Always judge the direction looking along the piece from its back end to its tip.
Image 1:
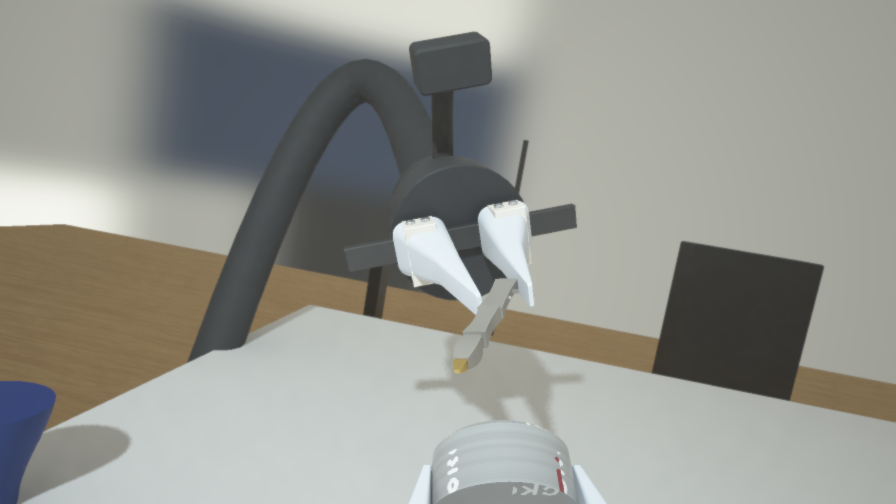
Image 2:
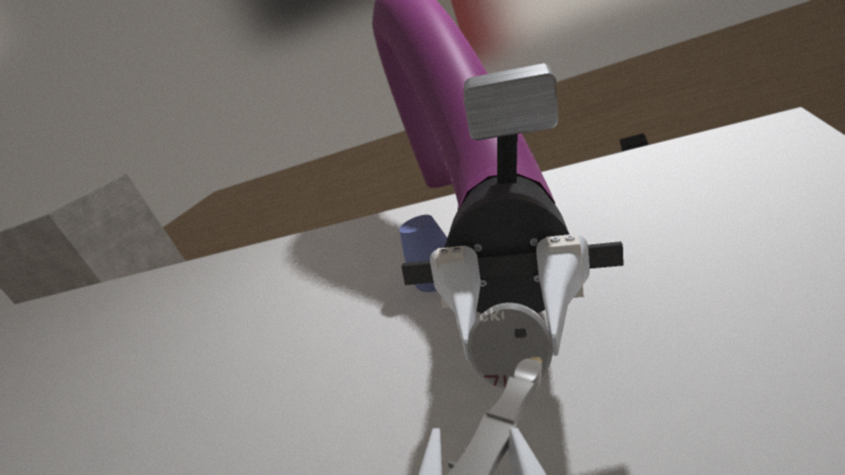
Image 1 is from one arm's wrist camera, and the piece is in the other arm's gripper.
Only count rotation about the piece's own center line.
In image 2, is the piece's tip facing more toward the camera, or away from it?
away
